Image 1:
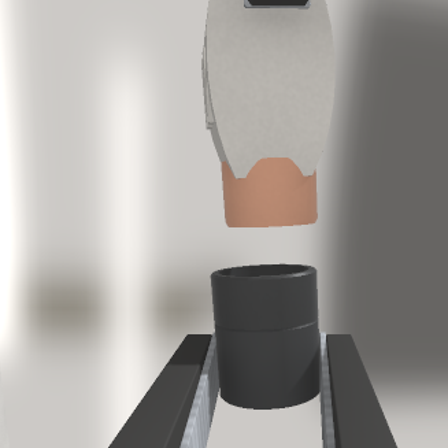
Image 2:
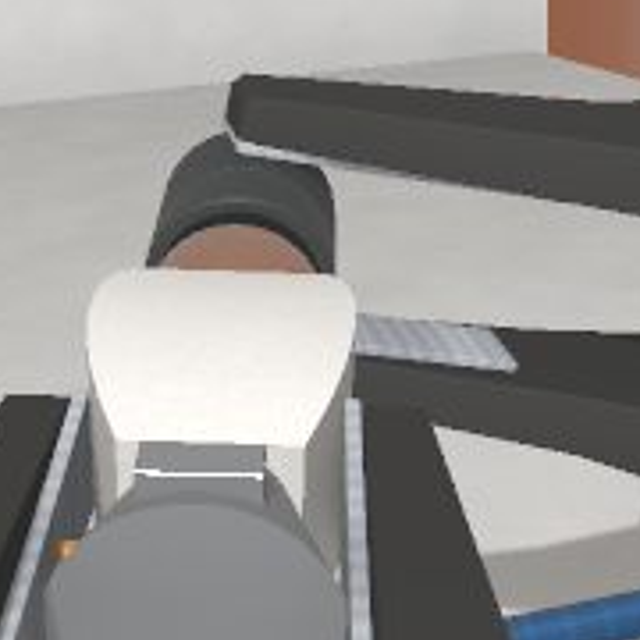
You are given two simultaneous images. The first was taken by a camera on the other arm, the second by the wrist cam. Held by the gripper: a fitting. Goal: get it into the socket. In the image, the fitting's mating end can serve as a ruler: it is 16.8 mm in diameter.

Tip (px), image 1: (271, 224)
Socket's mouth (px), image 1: (263, 270)
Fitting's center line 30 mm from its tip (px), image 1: (262, 42)
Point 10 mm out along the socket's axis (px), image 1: (260, 214)
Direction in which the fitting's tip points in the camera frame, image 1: [0.04, 0.96, 0.27]
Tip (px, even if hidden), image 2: (236, 305)
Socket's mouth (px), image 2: (239, 292)
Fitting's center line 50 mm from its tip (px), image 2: (201, 589)
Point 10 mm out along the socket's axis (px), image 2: (234, 331)
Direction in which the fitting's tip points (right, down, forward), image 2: [0.01, -0.49, 0.87]
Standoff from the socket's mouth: 8.2 mm
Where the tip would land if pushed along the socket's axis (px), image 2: (240, 274)
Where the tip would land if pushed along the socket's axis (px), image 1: (274, 269)
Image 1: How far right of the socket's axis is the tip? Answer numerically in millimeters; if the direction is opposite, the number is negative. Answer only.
2.0
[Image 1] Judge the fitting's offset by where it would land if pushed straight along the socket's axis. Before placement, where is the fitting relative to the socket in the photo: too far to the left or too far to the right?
It's too far to the right.
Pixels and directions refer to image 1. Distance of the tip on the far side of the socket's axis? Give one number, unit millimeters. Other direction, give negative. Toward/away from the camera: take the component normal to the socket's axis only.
0.1
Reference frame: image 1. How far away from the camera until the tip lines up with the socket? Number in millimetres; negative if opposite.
-0.1
